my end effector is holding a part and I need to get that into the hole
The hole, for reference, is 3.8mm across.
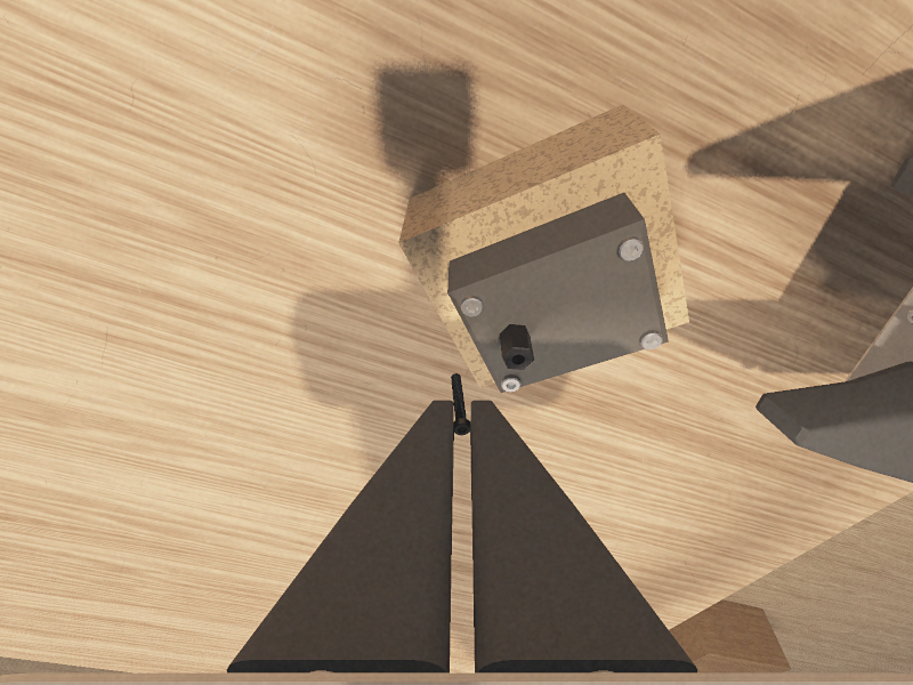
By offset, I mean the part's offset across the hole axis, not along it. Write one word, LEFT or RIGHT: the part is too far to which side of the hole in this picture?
LEFT
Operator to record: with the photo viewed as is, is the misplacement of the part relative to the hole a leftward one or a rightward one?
Leftward
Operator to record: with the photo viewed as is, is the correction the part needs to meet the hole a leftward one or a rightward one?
Rightward
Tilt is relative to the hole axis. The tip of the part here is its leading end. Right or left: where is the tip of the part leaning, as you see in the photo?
left
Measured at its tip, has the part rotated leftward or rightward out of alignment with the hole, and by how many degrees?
Leftward, 5.4°
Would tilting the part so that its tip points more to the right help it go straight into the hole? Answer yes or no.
yes
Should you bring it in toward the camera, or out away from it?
In toward the camera
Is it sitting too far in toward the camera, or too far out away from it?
Too far out away from it
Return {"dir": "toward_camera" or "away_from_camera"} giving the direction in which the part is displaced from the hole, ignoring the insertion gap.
{"dir": "away_from_camera"}
